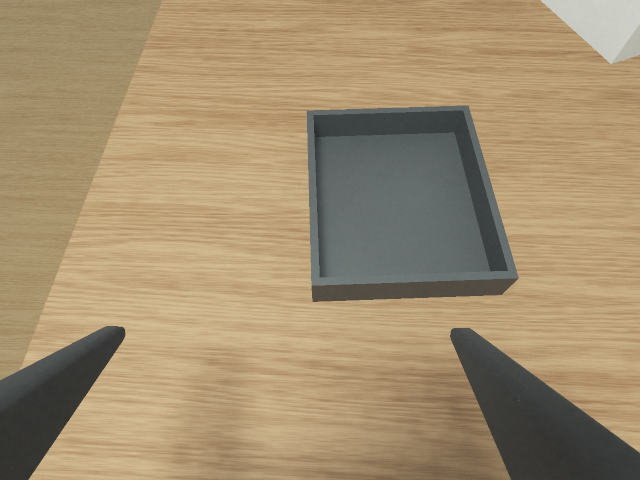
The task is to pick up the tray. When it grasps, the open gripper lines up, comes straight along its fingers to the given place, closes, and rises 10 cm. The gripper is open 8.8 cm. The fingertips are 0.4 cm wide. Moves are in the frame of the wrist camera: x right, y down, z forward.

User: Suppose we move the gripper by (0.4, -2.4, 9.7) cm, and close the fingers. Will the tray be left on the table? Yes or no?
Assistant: No
